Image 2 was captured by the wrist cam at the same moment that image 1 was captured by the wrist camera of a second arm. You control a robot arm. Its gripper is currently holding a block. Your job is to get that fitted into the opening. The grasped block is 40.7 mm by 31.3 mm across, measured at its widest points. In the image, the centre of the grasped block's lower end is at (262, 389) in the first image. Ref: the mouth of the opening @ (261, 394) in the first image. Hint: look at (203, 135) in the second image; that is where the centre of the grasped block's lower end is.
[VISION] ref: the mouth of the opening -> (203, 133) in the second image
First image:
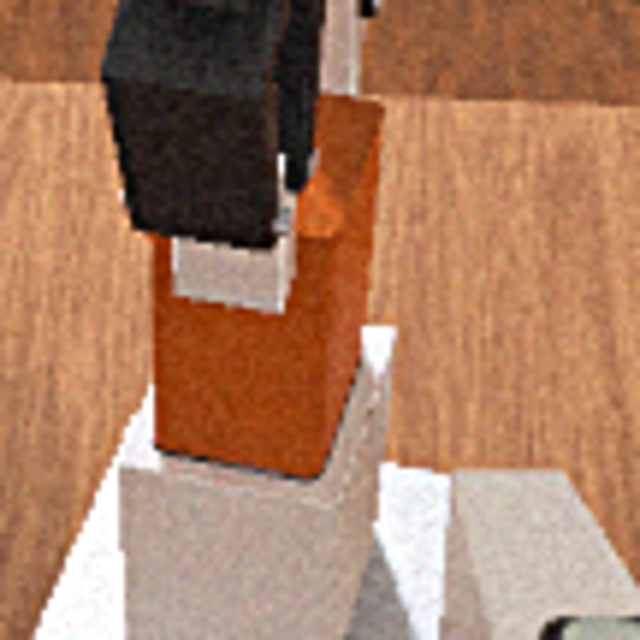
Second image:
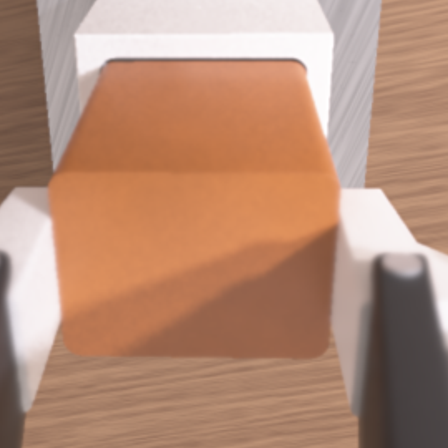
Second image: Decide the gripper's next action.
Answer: It's lined up and straight, so guide it straight in.
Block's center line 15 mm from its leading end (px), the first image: (264, 327)
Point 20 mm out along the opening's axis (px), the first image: (264, 310)
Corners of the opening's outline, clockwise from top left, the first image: (208, 311), (369, 339), (320, 485), (146, 452)
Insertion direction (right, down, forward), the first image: [0.02, 0.71, 0.71]
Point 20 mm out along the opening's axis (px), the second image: (200, 173)
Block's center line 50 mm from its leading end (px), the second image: (194, 261)
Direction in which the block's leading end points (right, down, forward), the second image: [0.04, -0.44, 0.90]
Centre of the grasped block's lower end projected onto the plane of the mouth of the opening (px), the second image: (203, 133)
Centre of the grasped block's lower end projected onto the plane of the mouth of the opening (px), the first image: (262, 394)
